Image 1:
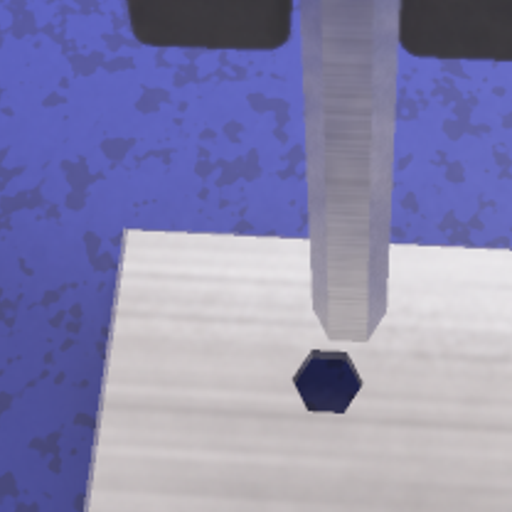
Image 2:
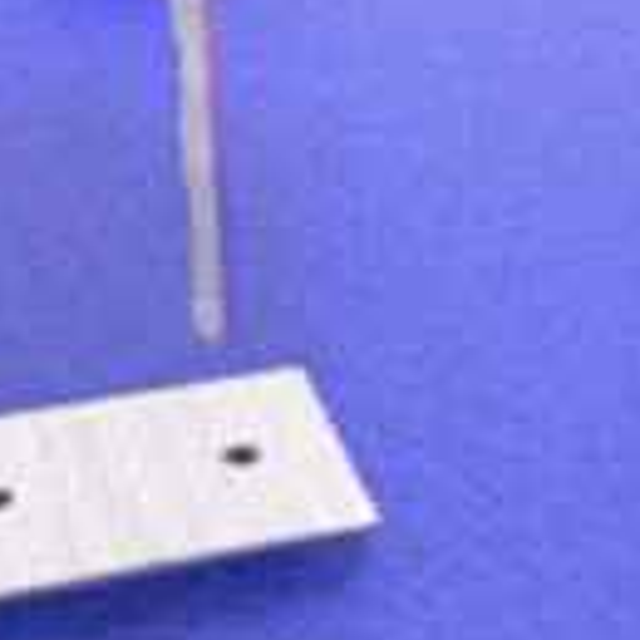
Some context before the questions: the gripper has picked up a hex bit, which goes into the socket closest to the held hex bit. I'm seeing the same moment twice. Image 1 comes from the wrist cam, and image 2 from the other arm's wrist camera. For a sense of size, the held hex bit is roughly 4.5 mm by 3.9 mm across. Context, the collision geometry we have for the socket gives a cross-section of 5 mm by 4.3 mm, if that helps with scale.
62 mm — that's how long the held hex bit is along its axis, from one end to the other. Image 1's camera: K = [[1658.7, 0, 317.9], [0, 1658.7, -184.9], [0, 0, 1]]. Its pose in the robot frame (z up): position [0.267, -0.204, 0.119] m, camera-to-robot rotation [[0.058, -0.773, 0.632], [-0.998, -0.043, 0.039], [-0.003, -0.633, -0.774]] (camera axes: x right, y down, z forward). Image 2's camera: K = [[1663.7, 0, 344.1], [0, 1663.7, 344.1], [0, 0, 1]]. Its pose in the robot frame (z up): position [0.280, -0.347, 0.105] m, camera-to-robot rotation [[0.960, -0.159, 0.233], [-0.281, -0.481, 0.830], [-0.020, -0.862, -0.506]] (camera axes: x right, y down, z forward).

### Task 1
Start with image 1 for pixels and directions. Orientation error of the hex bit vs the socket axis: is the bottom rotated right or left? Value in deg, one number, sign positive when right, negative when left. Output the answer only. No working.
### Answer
1
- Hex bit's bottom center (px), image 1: (349, 311)
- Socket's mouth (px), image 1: (327, 381)
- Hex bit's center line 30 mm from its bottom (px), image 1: (349, 49)
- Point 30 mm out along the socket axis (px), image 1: (328, 180)
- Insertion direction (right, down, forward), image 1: [0.00, 0.63, 0.77]
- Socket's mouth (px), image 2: (241, 455)
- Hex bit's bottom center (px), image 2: (217, 328)
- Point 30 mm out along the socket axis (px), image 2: (225, 200)
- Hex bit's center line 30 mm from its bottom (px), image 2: (199, 43)
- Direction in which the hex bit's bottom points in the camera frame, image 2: [0.02, 0.87, 0.49]
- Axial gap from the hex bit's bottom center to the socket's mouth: 17 mm
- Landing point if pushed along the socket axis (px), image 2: (226, 465)
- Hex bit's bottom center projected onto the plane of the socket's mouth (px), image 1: (346, 409)
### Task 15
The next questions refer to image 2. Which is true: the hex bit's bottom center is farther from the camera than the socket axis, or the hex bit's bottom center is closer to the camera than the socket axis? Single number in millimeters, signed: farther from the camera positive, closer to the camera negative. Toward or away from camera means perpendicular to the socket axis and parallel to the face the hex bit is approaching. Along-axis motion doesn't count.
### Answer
-2
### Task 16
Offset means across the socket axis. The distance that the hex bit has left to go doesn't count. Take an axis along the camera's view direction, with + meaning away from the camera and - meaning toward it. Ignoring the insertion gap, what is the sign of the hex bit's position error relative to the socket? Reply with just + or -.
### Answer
-
